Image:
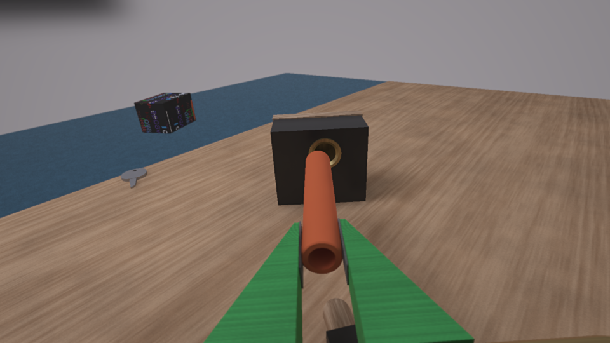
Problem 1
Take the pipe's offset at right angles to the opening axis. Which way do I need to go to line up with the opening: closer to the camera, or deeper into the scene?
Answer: Deeper into the scene.
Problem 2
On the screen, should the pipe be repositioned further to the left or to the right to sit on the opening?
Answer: It should be repositioned further to the right.
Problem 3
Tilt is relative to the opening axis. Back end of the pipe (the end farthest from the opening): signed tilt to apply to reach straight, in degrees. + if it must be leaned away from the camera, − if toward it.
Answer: 2°
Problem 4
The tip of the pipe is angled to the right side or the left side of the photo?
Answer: It is angled to the right side.
